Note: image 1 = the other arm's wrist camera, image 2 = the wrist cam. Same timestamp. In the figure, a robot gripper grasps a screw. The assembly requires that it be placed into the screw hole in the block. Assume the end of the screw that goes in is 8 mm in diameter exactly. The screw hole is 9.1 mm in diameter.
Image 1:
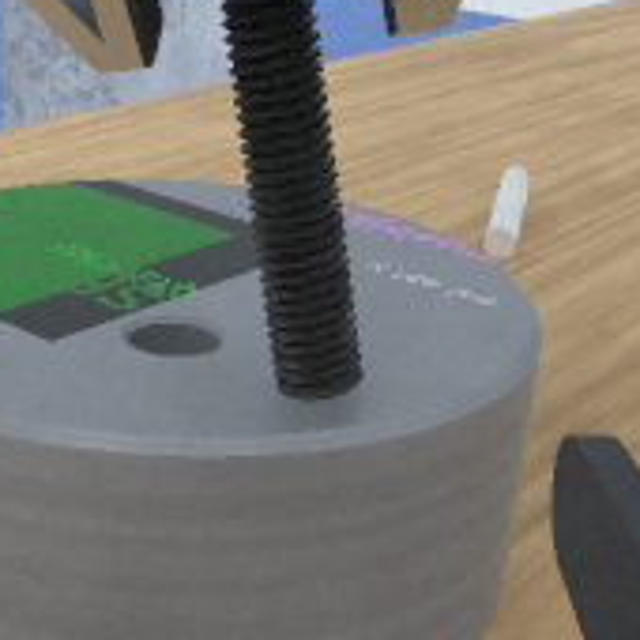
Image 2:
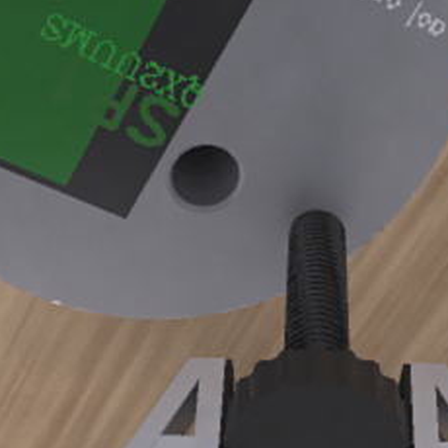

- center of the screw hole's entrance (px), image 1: (174, 334)
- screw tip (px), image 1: (320, 383)
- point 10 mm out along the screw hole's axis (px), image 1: (178, 236)
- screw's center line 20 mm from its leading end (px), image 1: (289, 164)
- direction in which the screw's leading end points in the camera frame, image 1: [0.16, 0.92, 0.36]
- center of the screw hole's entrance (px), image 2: (206, 178)
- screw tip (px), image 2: (317, 232)
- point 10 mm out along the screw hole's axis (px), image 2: (215, 216)
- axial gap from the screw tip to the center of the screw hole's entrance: 0.9 mm
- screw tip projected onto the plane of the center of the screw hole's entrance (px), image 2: (315, 229)
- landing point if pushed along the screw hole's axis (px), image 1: (319, 392)
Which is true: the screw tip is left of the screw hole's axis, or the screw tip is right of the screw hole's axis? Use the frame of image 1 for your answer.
right
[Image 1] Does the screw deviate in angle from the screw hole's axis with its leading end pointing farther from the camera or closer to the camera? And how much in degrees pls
1.3 degrees closer
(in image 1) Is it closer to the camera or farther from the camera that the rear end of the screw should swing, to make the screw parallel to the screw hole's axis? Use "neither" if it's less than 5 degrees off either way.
neither
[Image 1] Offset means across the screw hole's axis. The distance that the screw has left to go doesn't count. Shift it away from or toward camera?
Away
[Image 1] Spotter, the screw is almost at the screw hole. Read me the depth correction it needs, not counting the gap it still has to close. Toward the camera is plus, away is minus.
-11.1 mm
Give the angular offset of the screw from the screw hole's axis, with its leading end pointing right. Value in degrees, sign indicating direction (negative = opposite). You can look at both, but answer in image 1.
+11.9
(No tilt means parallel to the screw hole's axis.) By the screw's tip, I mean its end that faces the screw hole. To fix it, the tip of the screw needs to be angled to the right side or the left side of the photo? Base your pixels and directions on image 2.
It needs to be angled to the left side.
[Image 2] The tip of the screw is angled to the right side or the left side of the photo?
It is angled to the right side.
